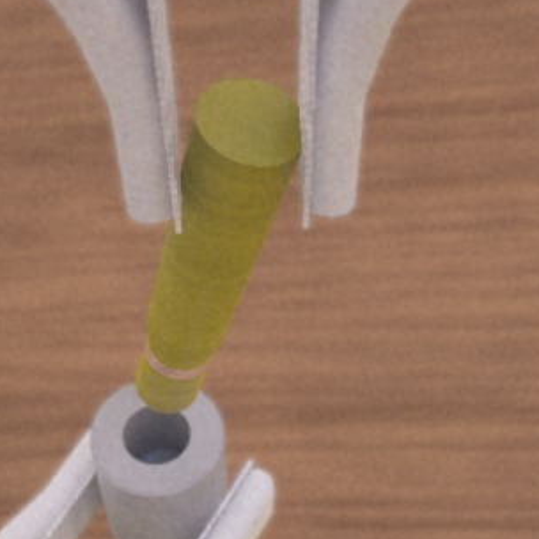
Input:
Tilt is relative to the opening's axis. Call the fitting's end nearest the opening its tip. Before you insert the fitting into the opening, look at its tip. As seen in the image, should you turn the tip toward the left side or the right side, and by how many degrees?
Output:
The right side, 13.5 degrees
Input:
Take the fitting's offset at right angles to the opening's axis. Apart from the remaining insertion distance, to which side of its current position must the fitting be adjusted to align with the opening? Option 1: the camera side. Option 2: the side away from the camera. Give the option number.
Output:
2
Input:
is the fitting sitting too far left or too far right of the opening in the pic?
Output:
too far right
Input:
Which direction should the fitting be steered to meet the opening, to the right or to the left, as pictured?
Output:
It should be steered to the left.
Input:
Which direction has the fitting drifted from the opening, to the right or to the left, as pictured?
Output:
It has drifted to the right.
